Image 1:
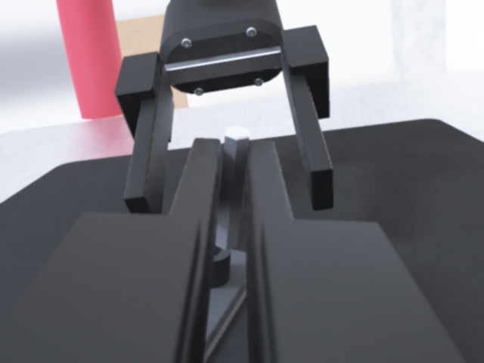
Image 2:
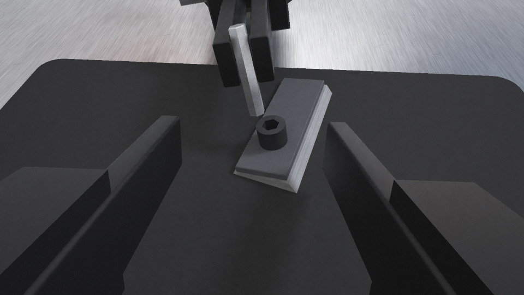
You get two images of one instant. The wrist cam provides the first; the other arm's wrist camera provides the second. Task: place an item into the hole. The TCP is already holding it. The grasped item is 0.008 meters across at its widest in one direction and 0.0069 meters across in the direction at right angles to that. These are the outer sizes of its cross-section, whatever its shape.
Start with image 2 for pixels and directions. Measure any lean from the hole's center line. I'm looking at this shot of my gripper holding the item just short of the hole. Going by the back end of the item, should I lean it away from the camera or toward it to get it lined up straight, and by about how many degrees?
Toward the camera, 12°

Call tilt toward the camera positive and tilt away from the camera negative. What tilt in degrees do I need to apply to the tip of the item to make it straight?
-12°

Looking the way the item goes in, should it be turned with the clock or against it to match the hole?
With it

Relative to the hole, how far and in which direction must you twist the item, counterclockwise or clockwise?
Twist it 21° clockwise.

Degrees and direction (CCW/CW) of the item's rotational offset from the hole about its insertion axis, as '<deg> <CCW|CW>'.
21 CCW

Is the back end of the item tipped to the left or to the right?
left

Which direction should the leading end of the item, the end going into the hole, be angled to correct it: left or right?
left

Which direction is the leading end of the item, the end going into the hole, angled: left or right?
right

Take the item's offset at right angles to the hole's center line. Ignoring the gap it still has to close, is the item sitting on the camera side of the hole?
No

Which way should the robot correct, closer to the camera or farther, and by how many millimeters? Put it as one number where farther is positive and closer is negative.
-4.0 mm

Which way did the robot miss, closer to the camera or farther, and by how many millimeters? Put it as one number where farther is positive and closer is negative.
+4.0 mm

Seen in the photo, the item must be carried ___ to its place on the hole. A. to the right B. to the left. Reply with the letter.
A
